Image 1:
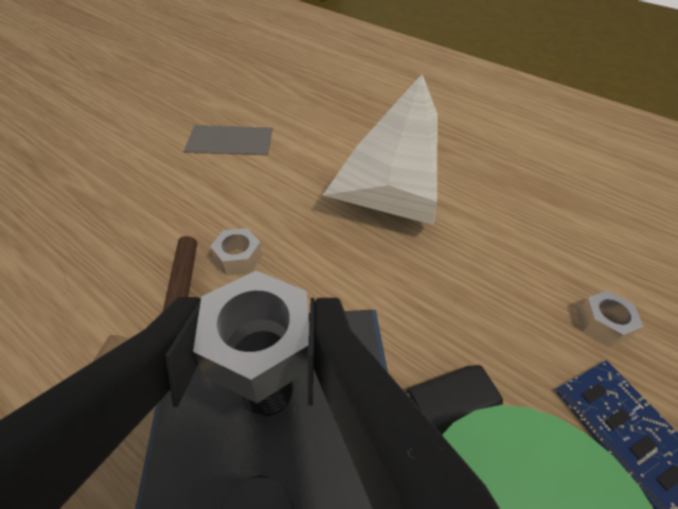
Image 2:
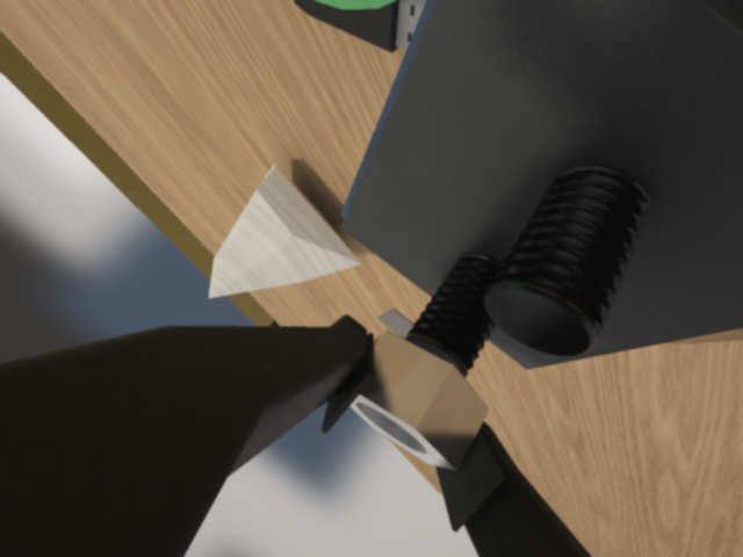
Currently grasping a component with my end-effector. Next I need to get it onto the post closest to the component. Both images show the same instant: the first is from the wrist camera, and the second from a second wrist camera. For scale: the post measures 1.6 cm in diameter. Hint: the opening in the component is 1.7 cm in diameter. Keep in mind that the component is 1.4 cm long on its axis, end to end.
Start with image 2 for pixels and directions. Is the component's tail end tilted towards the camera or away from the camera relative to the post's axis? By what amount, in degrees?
0 degrees

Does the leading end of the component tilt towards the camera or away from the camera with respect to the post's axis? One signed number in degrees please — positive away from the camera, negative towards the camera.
0
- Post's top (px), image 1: [260, 354]
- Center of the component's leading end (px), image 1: [259, 347]
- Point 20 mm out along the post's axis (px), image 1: [251, 313]
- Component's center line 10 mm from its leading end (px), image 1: [255, 327]
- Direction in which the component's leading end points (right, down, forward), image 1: [-0.06, 0.66, 0.75]
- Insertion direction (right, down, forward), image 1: [-0.05, 0.66, 0.75]
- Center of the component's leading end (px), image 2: [425, 372]
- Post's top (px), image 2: [433, 359]
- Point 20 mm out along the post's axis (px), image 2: [383, 441]
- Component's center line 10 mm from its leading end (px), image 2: [400, 412]
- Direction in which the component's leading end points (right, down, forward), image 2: [0.56, -0.73, 0.39]
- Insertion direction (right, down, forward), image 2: [0.55, -0.74, 0.39]
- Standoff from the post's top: 3.5 mm
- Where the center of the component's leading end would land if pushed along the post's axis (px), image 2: [433, 359]
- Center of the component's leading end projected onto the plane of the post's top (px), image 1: [260, 353]

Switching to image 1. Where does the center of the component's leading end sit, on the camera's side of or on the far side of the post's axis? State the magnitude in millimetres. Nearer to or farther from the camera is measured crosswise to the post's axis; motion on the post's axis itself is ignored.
Far side, 0.4 mm
